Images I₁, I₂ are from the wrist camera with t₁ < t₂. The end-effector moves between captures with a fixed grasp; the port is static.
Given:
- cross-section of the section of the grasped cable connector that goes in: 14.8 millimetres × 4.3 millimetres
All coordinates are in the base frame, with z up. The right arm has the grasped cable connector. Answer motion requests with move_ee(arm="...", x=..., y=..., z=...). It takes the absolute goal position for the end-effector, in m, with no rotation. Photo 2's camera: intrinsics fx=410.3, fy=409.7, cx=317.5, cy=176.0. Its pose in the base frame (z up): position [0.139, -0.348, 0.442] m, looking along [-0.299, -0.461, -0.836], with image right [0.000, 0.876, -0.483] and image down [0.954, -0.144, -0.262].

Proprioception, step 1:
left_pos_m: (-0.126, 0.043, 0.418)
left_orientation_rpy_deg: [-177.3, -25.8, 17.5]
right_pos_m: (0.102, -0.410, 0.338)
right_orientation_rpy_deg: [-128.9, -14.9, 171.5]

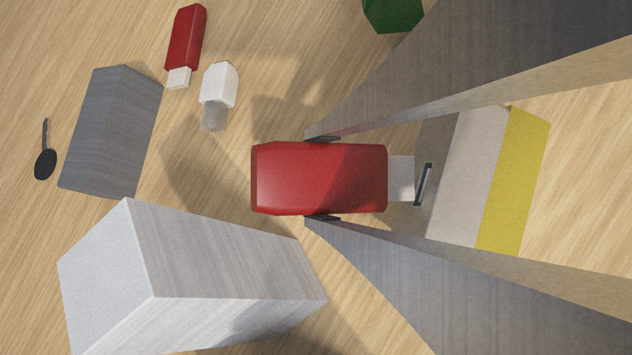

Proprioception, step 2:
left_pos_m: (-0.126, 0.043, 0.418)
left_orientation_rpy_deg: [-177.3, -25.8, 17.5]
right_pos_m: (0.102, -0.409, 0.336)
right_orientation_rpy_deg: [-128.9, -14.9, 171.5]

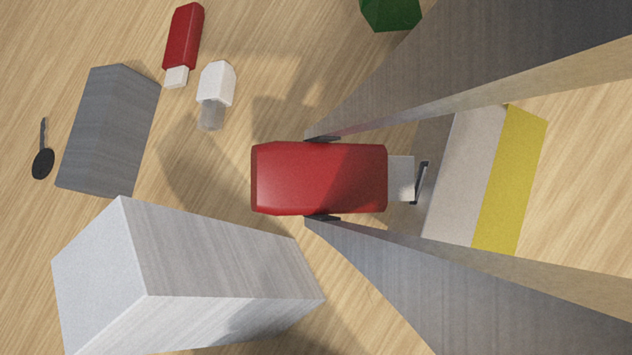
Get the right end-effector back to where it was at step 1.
move_ee(arm="right", x=0.102, y=-0.410, z=0.338)
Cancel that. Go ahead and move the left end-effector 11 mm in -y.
move_ee(arm="left", x=-0.126, y=0.032, z=0.418)
